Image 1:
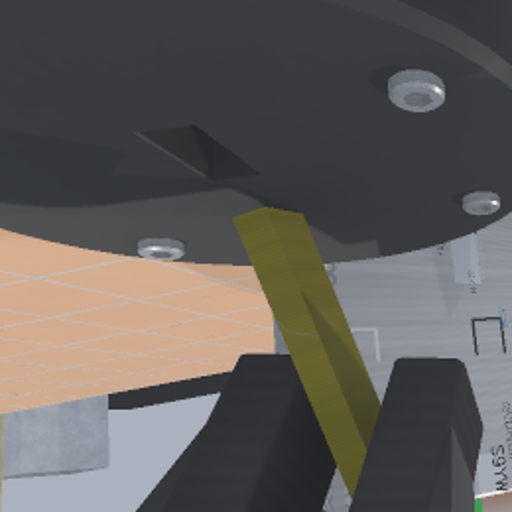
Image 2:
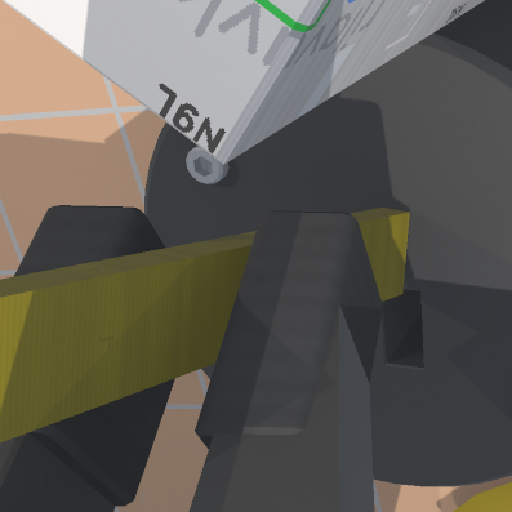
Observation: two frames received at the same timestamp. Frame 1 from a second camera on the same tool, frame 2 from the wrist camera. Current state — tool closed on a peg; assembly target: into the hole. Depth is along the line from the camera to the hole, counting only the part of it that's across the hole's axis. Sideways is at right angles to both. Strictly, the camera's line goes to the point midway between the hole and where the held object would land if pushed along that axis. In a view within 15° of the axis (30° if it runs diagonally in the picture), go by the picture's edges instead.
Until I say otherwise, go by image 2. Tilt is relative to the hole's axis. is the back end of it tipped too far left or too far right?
left
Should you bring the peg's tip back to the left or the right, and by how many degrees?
The left, 18°
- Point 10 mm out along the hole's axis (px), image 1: (209, 248)
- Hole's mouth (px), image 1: (205, 156)
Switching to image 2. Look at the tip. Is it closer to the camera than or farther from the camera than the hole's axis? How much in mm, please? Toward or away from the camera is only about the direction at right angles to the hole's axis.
Closer, 10.1 mm
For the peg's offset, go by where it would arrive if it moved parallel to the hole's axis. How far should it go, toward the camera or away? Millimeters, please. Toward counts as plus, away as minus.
-10.1 mm
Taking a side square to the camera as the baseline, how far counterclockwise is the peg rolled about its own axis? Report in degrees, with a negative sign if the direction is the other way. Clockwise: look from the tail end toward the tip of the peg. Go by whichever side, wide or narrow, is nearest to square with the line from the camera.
-23
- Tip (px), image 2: (392, 250)
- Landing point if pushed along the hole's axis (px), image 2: (398, 243)
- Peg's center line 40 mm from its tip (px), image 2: (112, 328)
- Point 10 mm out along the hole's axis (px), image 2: (371, 373)
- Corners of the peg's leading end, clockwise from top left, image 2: (382, 207), (409, 212), (402, 294), (375, 288)
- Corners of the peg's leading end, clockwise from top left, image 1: (232, 217), (265, 206), (303, 214), (274, 223)
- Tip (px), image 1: (270, 215)
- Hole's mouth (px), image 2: (402, 328)
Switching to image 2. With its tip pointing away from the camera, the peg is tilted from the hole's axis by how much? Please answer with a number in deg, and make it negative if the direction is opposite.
7
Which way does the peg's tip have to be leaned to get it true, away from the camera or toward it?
Toward
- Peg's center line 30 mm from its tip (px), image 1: (362, 439)
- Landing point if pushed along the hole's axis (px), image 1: (269, 201)
